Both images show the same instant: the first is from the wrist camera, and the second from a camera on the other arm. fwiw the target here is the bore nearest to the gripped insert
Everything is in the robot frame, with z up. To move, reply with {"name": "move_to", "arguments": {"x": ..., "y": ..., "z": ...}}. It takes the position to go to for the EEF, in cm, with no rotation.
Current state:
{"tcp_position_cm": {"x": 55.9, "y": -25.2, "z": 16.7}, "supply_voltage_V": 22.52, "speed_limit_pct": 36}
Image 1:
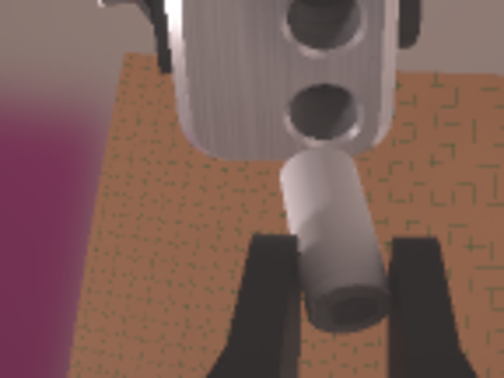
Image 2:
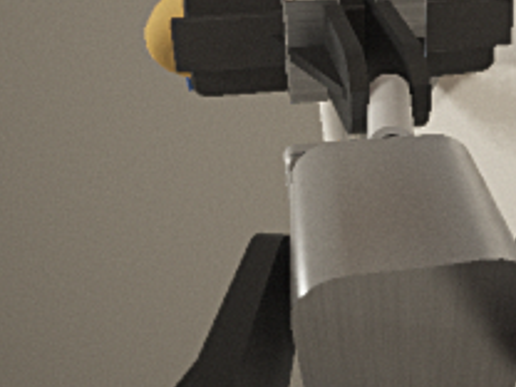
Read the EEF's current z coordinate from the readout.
16.7 cm
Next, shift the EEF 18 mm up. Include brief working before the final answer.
Now at {"x": 55.9, "y": -25.2, "z": 16.7}
Move by {"x": 0.0, "y": 0.0, "z": 1.8}
x: 55.9 + 0.0 = 55.9
y: -25.2 + 0.0 = -25.2
z: 16.7 + 1.8 = 18.5
So: {"name": "move_to", "arguments": {"x": 55.9, "y": -25.2, "z": 18.5}}
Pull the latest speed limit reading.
36%
